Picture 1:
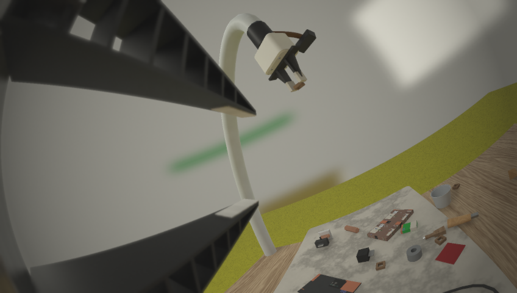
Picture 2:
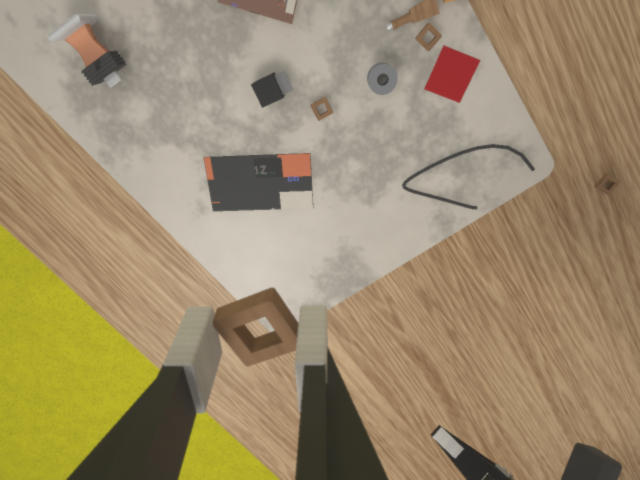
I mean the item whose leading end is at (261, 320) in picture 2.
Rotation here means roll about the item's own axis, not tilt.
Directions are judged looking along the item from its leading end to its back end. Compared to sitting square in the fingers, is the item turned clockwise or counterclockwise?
Clockwise
